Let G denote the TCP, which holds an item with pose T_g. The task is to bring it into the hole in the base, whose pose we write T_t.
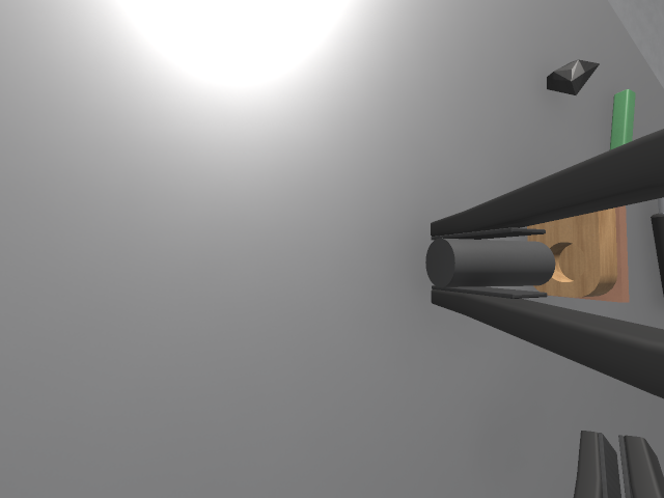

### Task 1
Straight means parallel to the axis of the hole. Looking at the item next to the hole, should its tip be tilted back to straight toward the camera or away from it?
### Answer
Its tip should be tilted back away from the camera.
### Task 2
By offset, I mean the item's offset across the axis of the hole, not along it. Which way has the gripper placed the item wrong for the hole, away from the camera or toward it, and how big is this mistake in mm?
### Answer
Toward the camera, 6 mm.
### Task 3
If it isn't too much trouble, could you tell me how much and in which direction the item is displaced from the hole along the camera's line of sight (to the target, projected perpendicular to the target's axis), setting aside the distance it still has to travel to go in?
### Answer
6 mm toward the camera
